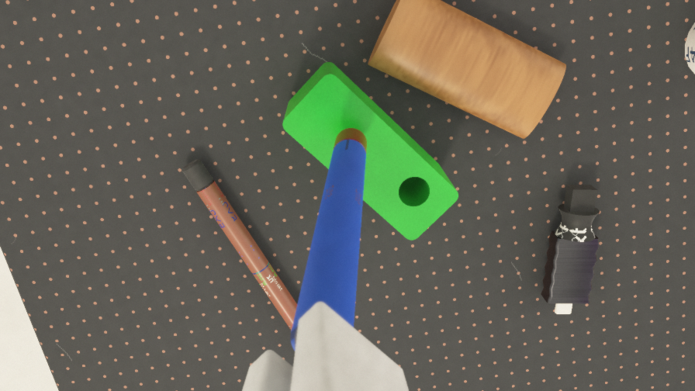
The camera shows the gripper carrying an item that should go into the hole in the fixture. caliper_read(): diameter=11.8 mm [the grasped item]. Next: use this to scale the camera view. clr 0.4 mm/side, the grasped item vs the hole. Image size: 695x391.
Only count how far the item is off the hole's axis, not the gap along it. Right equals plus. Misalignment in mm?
-16.6 mm
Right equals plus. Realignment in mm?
16.6 mm
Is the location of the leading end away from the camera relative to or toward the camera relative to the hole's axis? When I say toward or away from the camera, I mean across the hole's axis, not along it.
toward
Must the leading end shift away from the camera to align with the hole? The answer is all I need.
yes
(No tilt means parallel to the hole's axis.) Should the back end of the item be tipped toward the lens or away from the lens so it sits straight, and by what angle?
Toward the lens, 2°
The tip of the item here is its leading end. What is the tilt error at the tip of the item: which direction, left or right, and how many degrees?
Right, 6°
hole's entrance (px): [414, 191]
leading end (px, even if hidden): [351, 142]
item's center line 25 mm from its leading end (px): [347, 165]
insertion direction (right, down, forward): [-0.04, -0.33, 0.94]
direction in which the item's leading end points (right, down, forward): [0.05, -0.39, 0.92]
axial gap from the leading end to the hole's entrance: 7.8 mm
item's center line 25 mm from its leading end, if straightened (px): [354, 160]
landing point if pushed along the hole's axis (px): [350, 137]
